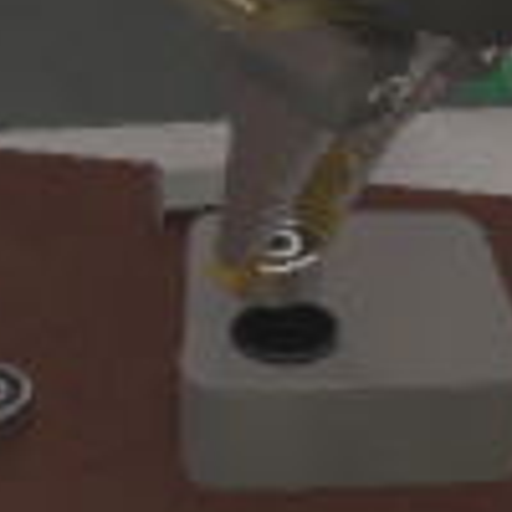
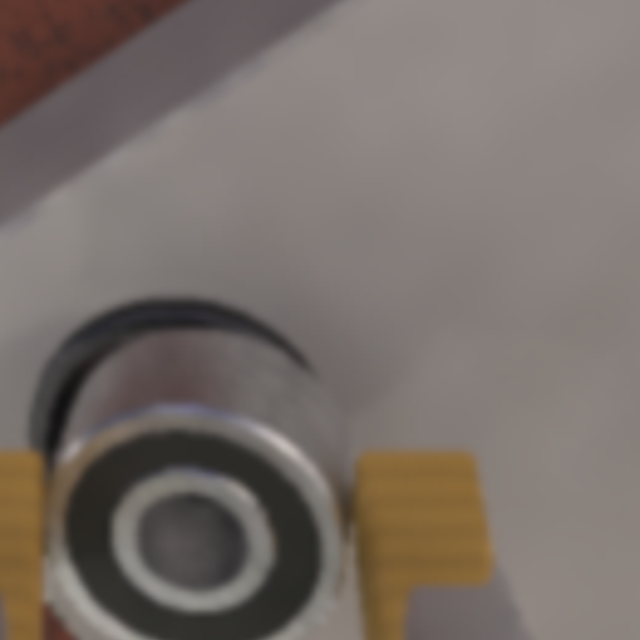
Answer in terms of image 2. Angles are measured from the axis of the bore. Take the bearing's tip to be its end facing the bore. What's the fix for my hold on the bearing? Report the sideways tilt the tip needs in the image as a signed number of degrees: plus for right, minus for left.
-3°
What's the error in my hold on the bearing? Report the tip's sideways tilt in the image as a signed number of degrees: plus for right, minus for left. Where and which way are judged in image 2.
3°
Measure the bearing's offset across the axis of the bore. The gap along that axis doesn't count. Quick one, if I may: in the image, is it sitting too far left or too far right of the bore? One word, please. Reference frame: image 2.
right
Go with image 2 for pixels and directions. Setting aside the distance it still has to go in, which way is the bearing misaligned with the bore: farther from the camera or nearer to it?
Nearer
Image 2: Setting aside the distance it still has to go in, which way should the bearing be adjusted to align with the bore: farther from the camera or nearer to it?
Farther
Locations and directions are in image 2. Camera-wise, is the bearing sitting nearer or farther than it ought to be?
nearer
